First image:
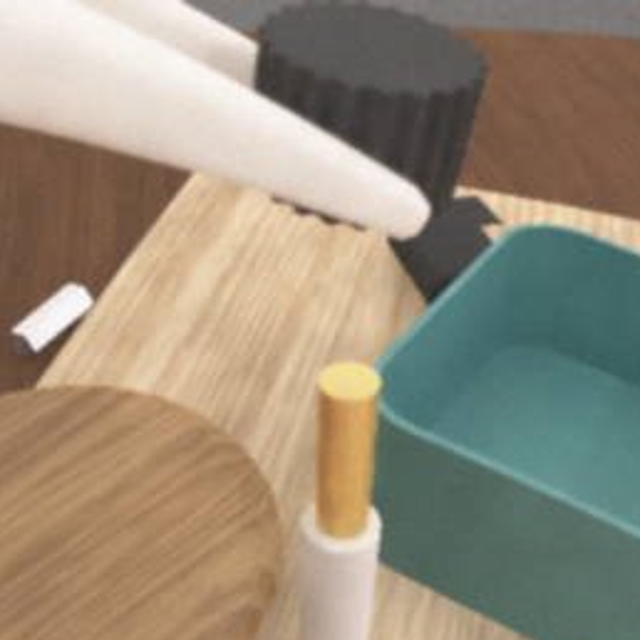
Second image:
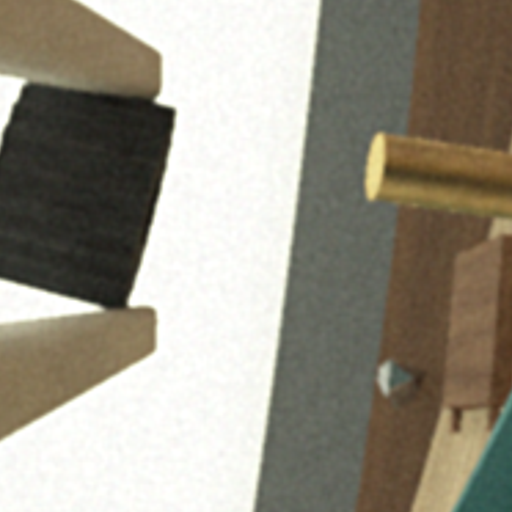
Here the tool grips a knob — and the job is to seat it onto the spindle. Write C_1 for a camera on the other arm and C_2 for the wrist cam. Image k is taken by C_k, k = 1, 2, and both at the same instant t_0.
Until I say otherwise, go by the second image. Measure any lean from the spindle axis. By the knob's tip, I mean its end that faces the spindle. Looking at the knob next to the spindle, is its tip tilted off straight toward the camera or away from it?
Its tip is tilted off toward the camera.

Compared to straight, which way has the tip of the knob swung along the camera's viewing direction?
Toward the camera

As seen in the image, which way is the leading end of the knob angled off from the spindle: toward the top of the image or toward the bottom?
bottom

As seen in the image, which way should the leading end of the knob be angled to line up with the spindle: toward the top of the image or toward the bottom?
top

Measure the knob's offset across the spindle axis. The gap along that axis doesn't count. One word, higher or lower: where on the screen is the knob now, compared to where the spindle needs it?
lower

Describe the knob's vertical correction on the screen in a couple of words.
Move it up
